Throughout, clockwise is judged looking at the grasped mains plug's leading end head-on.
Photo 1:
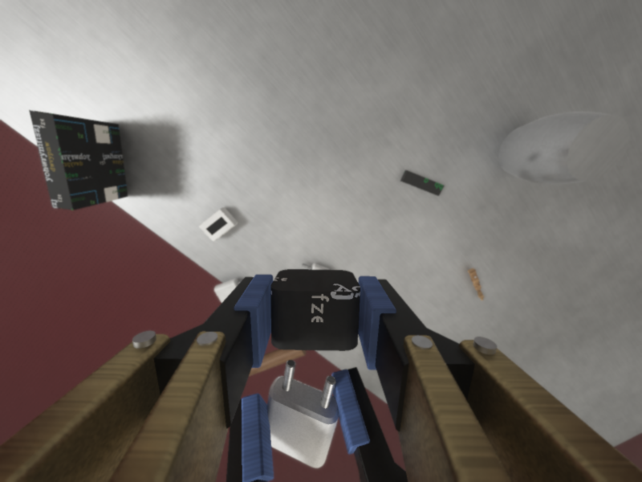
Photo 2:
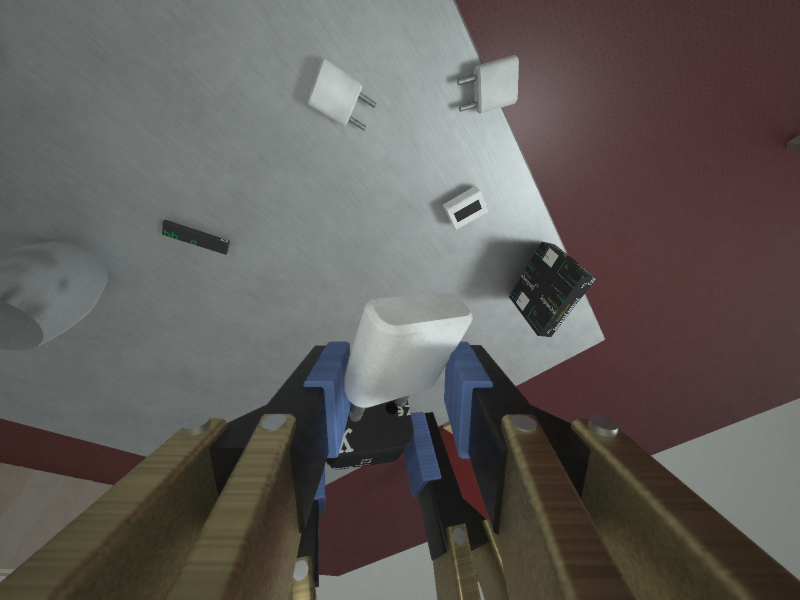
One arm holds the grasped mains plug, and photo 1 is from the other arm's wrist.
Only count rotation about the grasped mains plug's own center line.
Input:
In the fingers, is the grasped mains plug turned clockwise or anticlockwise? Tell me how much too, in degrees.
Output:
clockwise, 29.2°
